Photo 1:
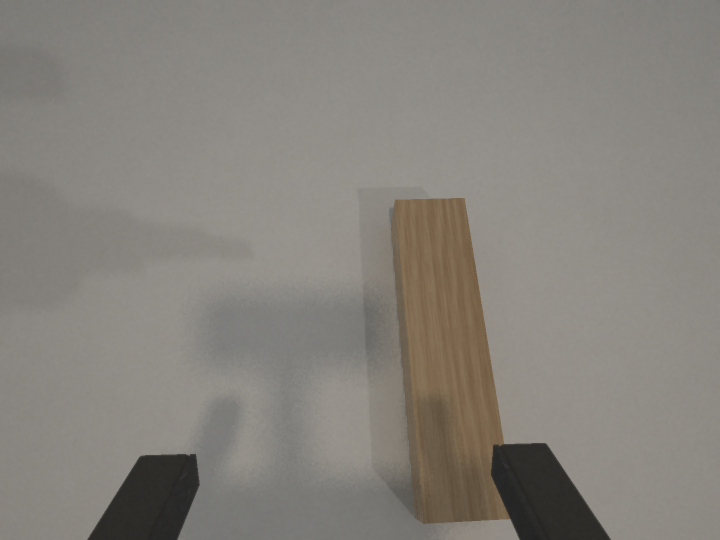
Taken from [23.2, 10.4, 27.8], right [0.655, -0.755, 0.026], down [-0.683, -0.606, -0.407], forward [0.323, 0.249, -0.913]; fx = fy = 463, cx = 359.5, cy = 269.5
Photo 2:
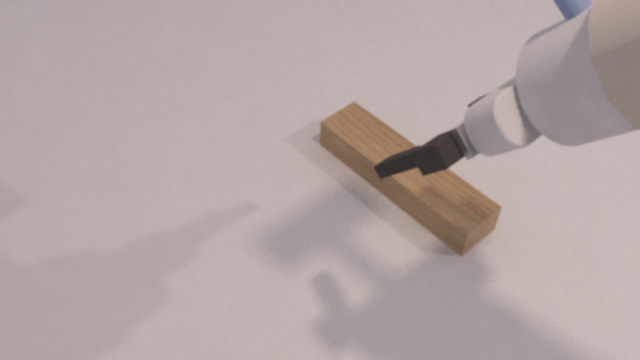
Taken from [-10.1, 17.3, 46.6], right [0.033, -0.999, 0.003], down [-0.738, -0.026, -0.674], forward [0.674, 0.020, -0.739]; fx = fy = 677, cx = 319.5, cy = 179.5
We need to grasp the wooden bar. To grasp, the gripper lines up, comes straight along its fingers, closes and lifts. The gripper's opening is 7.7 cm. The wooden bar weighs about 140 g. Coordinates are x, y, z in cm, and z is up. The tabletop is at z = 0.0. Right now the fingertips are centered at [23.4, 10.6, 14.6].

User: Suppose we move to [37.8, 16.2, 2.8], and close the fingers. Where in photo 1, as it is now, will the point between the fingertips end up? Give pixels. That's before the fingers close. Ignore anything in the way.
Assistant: [432, 215]

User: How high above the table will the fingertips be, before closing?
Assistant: 2.8 cm

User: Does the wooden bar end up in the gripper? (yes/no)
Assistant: yes

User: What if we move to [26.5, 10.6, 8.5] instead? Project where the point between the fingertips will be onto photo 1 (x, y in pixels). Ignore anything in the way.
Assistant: [397, 405]

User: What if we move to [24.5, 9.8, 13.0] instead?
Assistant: [388, 453]

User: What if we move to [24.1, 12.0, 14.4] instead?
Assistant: [325, 408]

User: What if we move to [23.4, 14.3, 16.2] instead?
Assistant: [235, 356]

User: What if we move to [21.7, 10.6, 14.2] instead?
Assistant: [302, 519]

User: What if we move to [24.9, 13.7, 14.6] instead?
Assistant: [299, 345]
